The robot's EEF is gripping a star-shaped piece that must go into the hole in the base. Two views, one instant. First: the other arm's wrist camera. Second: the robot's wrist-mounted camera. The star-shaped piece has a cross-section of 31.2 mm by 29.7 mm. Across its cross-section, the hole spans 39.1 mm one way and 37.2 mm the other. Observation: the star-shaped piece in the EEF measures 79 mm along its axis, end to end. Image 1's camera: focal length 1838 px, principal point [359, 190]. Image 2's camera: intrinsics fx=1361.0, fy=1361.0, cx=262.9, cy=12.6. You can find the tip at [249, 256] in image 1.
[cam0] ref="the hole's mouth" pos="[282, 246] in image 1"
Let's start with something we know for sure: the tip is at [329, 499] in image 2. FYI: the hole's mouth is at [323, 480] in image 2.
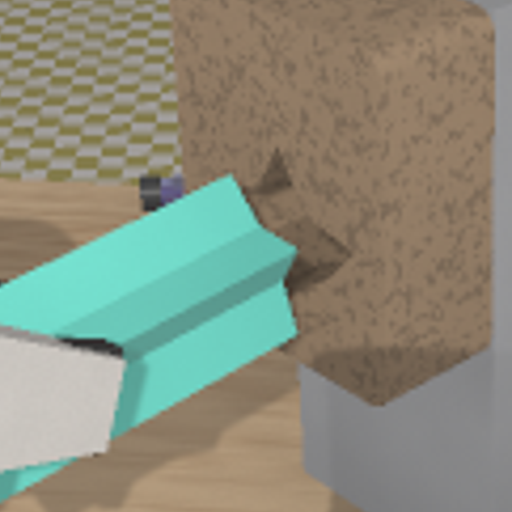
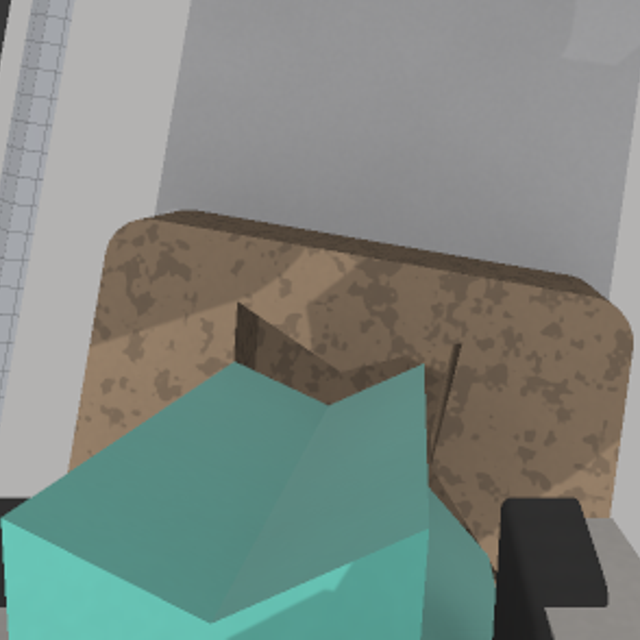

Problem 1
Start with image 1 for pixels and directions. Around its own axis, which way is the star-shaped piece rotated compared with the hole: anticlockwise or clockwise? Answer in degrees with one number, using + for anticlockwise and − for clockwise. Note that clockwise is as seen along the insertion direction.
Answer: 10
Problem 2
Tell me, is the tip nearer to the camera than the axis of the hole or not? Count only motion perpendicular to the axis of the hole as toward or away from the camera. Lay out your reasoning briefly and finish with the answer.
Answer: Image 1: tip at [249, 256], hole at [282, 246]
Image 2: tip at [329, 499], hole at [323, 480]
Let g be the gap along the axis, d the offset away from image 1's camera, and s the offset downward in image 1
s ≈ -0.7 mm
In image 1 it looks 6.2 mm out along the axis: 0.84 g + 0.54 d = 6.2
In image 2 it looks 1.5 mm out along the axis: 0.24 g - 0.7 d - 0.67 s = 1.5
Solving: g = 6.8 mm, d = 0.9 mm
Answer: no
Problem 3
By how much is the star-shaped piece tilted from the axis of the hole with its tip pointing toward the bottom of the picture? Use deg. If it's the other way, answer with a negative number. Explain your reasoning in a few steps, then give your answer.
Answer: Tip at [249, 256]
30 mm back along its center line: [114, 327]
If it were straight, that would be at [113, 319]
The difference has a component of 8.2 px toward the bottom of the picture
At about 5.87 px/mm, that's 8.2 / 5.87 = 1.4 mm
Its back end leans asin(1.4 / 30) = 3° that way, so its tip points toward the top of the picture
Answer: -3
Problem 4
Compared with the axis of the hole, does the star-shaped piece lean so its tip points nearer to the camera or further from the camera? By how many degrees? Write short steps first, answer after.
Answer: Tip at [249, 256]
30 mm back along its center line: [114, 327]
If it were straight, that would be at [113, 319]
The difference has a component of 2.9 px further from the camera
At about 2.71 px/mm, that's 2.9 / 2.71 = 1.1 mm
Its back end leans asin(1.1 / 30) = 2° that way, so its tip points nearer to the camera
Answer: nearer, 2°
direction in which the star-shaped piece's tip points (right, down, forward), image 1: [0.74, -0.38, 0.56]
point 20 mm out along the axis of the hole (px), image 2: [306, 532]
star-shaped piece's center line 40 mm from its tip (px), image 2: [292, 605]
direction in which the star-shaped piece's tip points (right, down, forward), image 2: [0.11, 0.16, 0.98]
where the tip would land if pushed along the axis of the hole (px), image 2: [334, 483]
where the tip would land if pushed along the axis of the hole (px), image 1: [278, 243]
